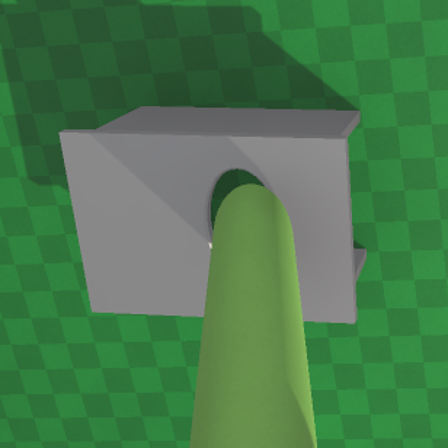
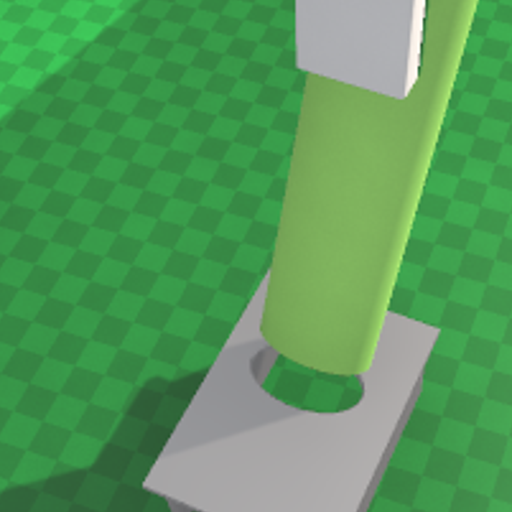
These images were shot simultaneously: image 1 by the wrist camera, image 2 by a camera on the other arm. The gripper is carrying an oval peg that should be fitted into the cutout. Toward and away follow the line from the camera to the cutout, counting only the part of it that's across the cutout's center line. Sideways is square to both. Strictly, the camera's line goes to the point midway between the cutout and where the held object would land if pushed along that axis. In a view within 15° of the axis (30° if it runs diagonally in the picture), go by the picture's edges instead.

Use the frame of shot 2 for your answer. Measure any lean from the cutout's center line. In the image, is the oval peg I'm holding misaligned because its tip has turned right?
No

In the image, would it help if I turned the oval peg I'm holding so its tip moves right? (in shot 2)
Yes

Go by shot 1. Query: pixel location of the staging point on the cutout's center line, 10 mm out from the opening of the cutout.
x=225, y=246

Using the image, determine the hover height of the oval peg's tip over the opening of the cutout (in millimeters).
5.9 mm

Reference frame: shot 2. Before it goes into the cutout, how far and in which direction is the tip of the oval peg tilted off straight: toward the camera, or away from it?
18° toward the camera

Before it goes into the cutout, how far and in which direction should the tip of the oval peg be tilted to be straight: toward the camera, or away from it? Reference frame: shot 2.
18° away from the camera

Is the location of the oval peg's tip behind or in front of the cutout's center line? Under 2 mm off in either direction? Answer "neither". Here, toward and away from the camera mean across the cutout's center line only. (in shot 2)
Behind

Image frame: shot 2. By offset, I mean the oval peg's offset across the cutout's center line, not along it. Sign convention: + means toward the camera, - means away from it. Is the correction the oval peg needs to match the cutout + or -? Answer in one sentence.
The correction is +.

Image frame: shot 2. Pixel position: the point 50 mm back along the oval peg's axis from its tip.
x=354, y=181

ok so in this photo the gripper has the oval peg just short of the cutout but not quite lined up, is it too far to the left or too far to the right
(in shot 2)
too far to the right

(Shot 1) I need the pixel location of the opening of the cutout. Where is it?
x=242, y=227

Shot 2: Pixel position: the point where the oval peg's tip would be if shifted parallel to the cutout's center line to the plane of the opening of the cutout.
x=315, y=360

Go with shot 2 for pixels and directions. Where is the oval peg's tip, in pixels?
x=314, y=348

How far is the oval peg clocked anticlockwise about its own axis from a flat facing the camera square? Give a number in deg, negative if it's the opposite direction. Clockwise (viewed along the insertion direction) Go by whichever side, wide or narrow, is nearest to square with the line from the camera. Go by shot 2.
-15

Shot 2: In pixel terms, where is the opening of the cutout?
x=306, y=376

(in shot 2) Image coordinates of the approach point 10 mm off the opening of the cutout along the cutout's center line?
x=305, y=356

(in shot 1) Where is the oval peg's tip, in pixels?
x=254, y=238

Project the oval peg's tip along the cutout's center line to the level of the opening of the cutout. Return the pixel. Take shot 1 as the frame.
x=263, y=227

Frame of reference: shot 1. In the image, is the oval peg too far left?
No

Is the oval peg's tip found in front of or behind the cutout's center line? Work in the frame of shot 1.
In front

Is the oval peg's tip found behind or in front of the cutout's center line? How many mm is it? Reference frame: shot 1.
In front, 3.5 mm
